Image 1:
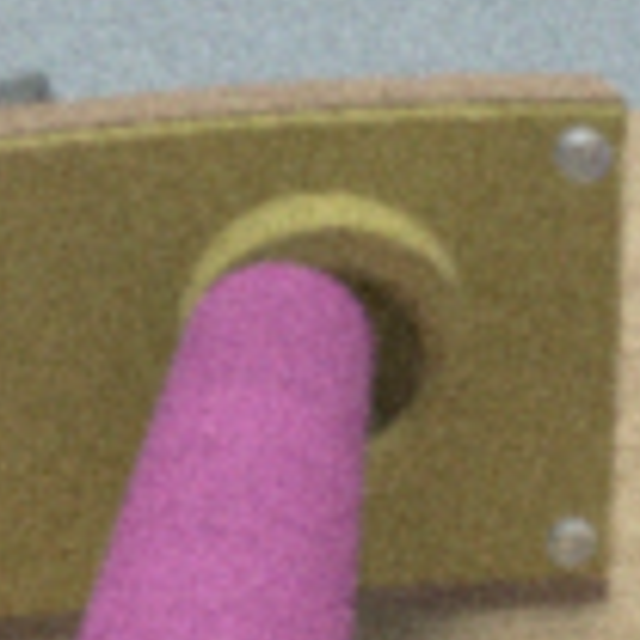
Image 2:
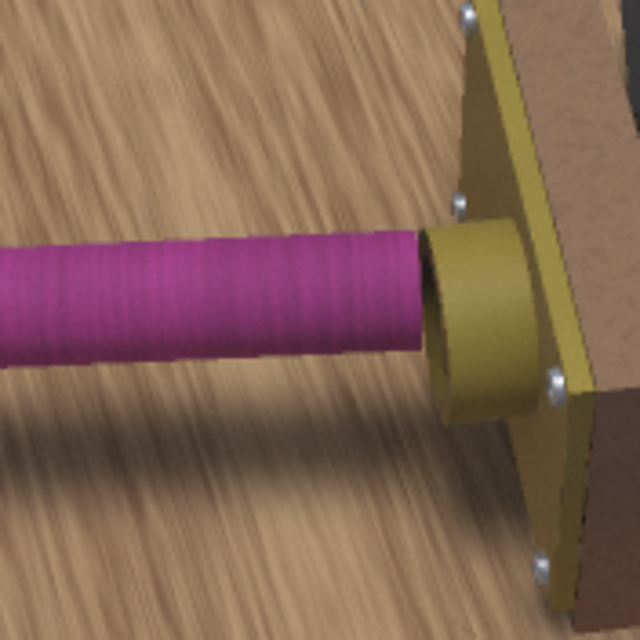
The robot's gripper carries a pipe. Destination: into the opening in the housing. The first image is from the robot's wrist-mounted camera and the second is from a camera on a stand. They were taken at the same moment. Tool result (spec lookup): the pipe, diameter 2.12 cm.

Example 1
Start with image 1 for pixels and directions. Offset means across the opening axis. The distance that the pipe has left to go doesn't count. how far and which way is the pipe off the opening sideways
6 mm left

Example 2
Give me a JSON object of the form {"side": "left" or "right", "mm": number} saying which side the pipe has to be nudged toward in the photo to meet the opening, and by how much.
{"side": "right", "mm": 6}

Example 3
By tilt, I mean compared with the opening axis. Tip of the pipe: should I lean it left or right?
Left.

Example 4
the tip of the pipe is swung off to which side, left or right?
right

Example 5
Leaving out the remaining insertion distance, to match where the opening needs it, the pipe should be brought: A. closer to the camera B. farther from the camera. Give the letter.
B

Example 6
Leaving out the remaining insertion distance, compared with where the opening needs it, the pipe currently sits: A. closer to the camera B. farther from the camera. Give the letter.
A

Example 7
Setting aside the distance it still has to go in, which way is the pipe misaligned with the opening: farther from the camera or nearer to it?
Nearer
